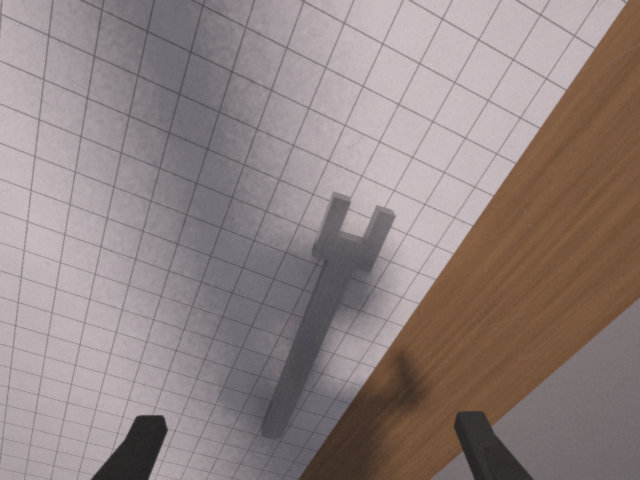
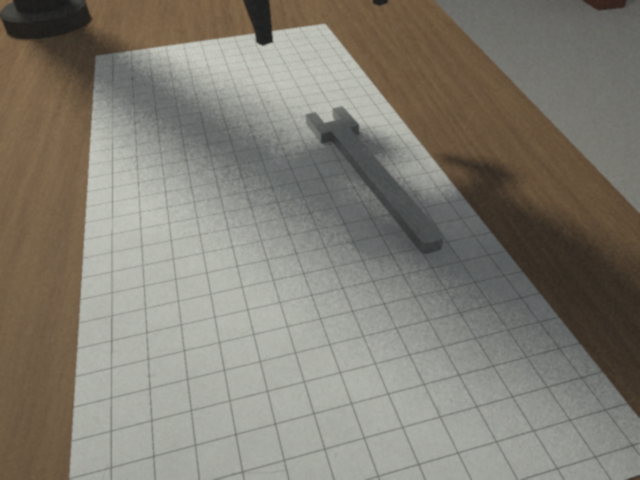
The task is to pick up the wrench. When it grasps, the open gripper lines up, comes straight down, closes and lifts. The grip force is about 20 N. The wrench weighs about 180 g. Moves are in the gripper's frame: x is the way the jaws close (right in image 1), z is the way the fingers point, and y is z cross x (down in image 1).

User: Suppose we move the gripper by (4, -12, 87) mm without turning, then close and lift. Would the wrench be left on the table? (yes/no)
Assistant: no
